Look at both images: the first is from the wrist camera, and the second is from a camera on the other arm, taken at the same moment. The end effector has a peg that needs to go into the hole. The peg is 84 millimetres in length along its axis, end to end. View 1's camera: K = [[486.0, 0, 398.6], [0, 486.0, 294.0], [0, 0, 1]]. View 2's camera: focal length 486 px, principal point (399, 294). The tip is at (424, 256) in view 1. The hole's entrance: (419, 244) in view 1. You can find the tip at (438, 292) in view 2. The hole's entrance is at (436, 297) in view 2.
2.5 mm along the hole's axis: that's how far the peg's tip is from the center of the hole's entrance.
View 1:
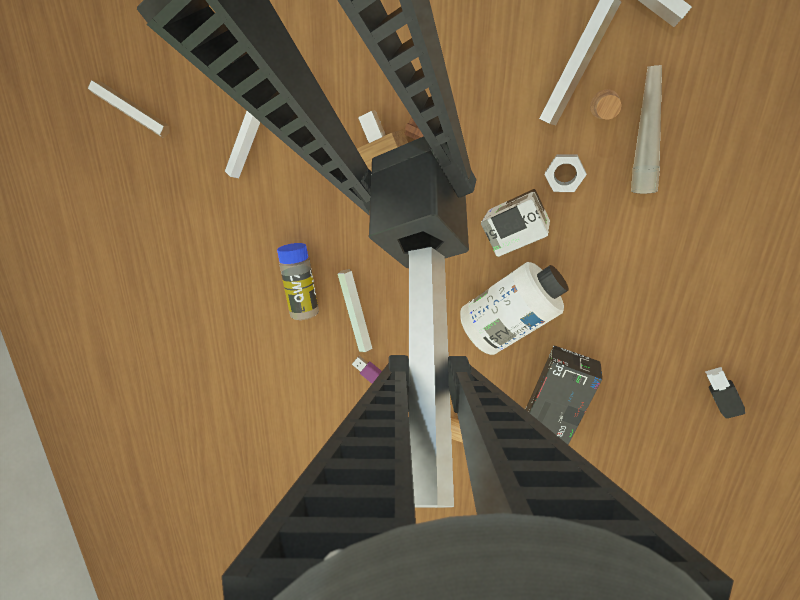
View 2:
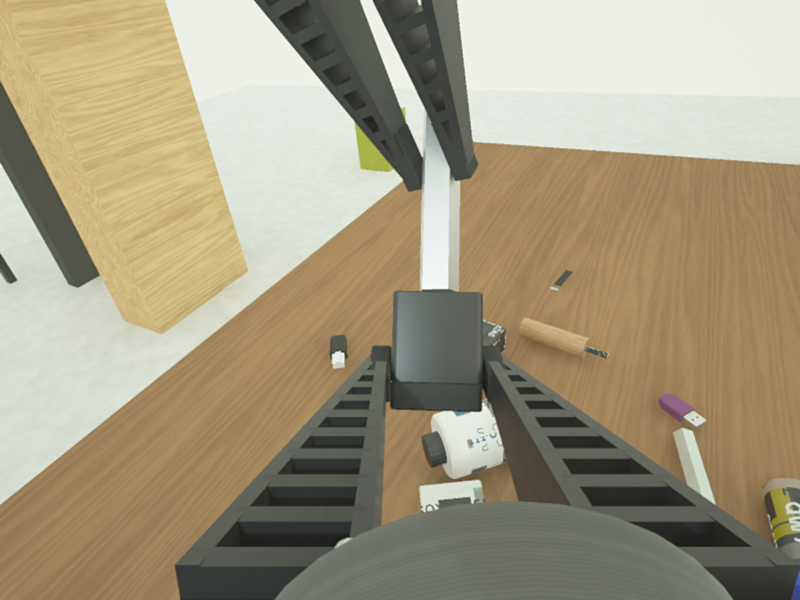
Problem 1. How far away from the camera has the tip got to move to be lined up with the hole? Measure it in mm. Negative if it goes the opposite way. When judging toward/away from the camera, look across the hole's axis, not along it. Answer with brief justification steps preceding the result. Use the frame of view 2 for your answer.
View 2: tip at (438, 292), hole at (436, 297)
View 1: tip at (424, 256), hole at (419, 244)
Let g be the gap along the axis, d the offset away from view 2's camera, and s the offset to the right in view 2
s ≈ 0.3 mm
In view 2 it looks 1.9 mm out along the axis: 0.99 g - 0.14 d = 1.9
In view 1 it looks 4.2 mm out along the axis: 0.85 g + 0.46 d + 0.24 s = 4.2
Solving: g = 2.5 mm, d = 4.3 mm
Answer: -4.3
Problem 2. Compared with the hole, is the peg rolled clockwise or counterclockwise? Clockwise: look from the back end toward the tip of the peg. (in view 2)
Clockwise
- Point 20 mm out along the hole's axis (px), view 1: (420, 294)
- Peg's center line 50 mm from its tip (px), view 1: (427, 392)
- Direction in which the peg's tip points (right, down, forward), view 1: [0.01, -0.91, 0.42]
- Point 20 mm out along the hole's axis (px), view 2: (437, 238)
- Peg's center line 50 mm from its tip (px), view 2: (440, 153)
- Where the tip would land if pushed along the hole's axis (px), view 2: (437, 299)
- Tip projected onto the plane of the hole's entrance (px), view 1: (424, 250)
